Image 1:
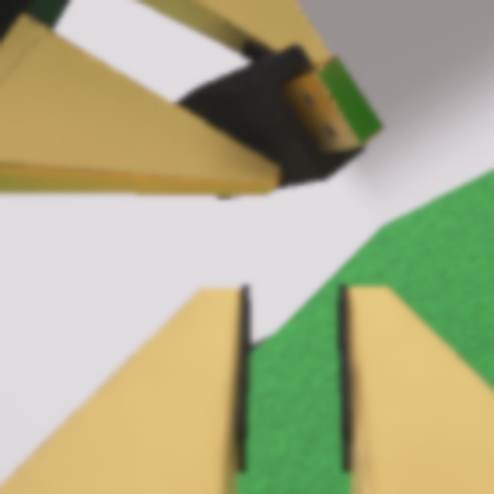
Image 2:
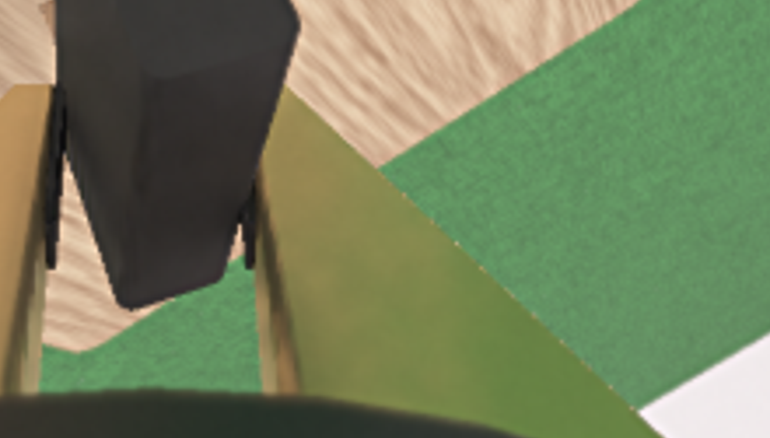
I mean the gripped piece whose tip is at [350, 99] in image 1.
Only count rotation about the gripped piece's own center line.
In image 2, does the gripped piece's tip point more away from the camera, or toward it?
Away
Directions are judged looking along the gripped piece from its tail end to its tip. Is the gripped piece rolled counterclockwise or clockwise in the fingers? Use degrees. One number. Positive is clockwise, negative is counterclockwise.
-20
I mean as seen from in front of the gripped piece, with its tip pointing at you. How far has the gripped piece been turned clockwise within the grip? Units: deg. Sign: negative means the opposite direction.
+20
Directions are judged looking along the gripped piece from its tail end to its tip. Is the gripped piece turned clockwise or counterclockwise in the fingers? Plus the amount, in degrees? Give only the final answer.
Counterclockwise, 20°
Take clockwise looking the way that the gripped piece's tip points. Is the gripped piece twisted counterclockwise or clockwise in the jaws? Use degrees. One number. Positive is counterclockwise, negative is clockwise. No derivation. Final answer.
+20
